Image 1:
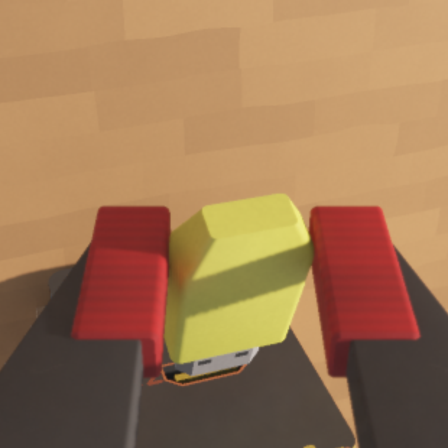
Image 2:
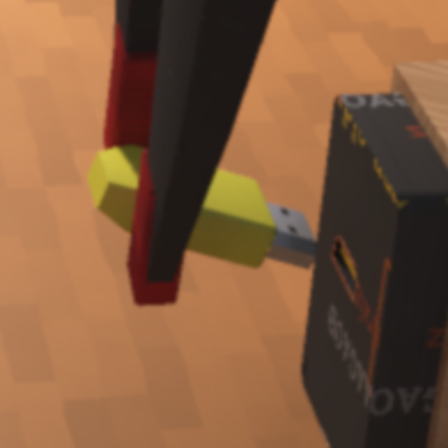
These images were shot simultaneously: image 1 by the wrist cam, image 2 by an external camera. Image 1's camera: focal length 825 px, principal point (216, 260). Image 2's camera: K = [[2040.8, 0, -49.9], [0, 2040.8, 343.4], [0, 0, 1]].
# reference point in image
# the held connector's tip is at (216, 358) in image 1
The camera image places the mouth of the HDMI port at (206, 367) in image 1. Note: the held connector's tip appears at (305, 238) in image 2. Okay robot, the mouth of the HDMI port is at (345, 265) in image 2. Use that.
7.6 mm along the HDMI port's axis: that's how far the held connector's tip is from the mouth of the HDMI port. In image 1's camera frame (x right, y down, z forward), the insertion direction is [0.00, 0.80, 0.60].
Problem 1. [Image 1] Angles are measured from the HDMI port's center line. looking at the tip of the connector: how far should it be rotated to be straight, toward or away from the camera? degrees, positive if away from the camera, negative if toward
-18°
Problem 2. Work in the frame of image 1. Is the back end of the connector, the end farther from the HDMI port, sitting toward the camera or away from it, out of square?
Toward the camera
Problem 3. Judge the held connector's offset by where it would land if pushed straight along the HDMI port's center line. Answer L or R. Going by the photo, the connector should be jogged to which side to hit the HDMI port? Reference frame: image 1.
L
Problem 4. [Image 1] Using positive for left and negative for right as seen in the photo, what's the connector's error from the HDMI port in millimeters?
-2 mm
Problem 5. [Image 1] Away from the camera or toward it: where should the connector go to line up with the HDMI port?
Away from it
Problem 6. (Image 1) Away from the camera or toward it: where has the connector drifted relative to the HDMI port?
Toward it
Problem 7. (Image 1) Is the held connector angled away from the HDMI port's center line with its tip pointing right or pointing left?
Left
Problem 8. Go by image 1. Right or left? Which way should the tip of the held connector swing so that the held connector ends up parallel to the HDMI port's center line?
Right
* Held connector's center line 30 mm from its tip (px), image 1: (241, 253)
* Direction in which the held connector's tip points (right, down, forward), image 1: [-0.11, 0.57, 0.82]
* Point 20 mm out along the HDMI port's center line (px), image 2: (230, 269)
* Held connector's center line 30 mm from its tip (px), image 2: (144, 192)
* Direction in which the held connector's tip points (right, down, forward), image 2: [0.94, 0.24, 0.25]
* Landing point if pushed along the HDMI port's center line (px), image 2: (349, 236)
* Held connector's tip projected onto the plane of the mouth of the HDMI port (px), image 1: (216, 390)
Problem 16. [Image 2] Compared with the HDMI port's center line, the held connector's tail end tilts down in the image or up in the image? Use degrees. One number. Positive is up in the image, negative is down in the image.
16
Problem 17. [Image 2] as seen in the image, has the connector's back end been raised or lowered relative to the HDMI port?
it's been raised.
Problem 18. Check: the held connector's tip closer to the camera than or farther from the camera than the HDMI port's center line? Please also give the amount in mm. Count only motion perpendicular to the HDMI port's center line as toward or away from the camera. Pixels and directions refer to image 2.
Closer, 3 mm
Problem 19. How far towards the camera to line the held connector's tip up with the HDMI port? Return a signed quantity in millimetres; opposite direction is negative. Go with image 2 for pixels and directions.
-3
